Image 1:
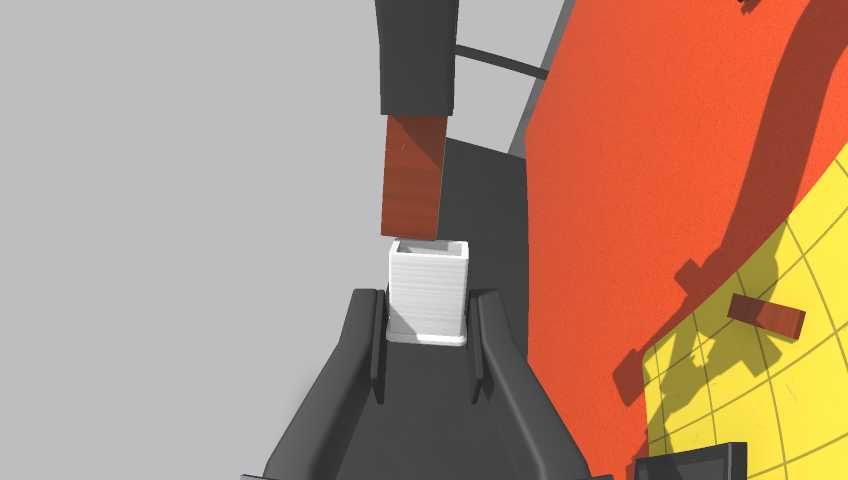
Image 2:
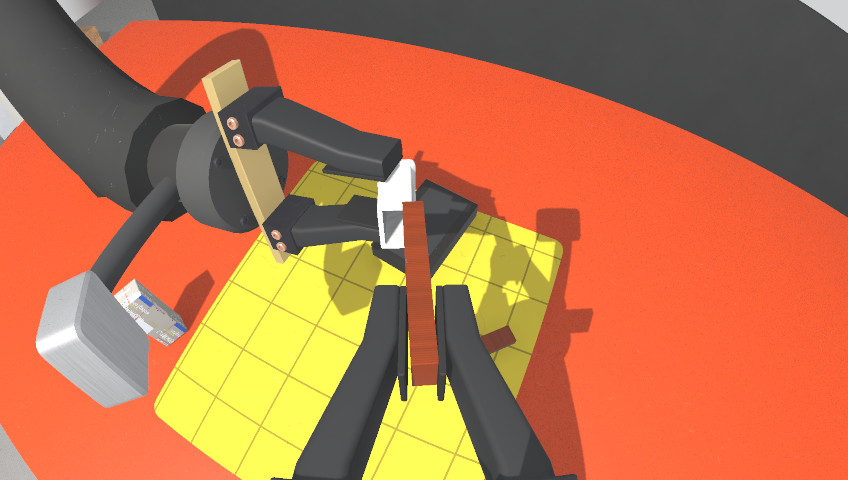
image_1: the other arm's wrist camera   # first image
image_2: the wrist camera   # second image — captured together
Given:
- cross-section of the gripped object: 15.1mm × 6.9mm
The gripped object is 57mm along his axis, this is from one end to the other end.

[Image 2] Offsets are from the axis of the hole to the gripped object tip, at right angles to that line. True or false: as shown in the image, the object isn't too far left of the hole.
True
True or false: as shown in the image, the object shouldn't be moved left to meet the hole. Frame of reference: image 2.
False
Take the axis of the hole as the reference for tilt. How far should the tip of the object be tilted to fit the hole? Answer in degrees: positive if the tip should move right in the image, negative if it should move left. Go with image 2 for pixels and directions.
+2°
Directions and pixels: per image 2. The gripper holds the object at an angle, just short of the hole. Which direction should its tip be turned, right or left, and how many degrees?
Right, 2 degrees
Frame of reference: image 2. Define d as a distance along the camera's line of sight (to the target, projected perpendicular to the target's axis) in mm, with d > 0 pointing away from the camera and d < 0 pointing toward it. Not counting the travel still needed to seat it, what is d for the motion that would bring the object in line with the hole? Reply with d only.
6.4
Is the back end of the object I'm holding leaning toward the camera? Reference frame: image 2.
No.
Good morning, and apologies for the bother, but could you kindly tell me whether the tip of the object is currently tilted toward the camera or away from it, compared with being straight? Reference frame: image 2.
Toward
